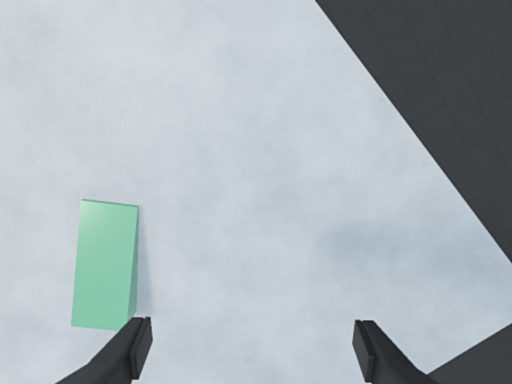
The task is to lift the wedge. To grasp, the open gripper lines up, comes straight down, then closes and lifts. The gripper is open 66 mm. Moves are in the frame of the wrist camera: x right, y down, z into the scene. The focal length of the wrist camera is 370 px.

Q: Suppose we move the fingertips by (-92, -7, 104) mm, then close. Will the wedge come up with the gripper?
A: Yes
